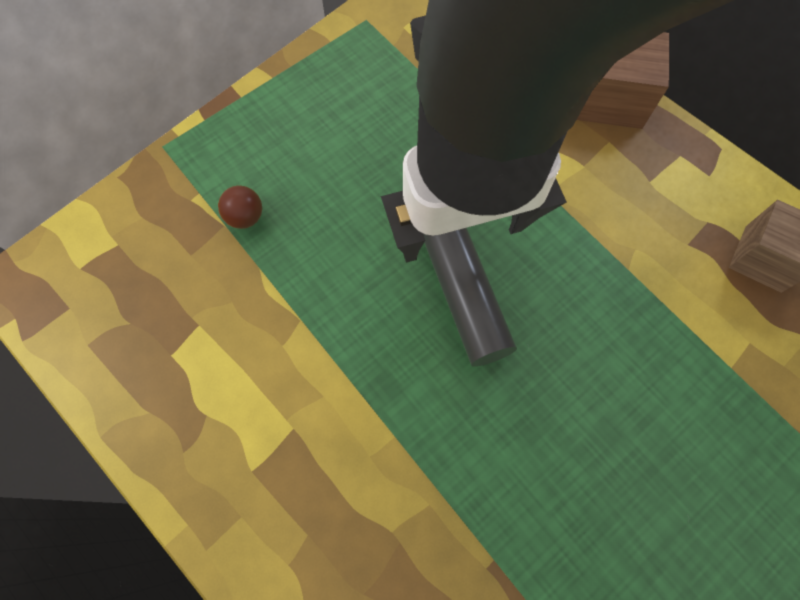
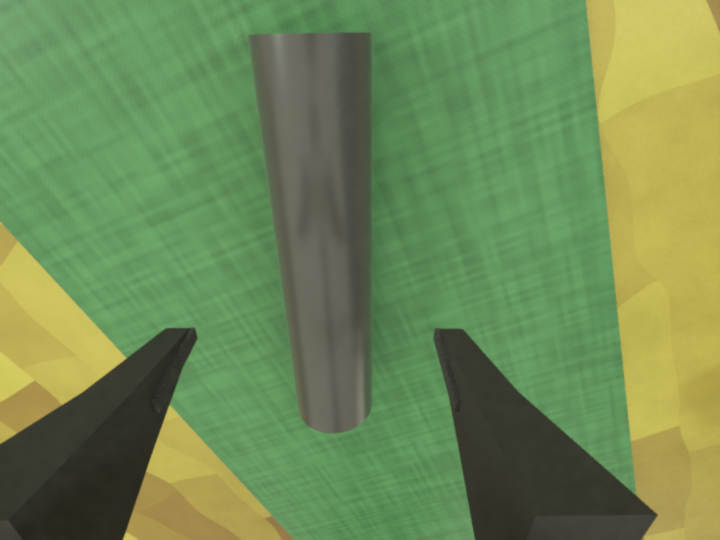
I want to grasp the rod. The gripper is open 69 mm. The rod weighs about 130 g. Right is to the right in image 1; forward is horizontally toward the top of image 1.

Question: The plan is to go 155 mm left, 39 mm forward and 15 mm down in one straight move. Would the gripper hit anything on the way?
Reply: No
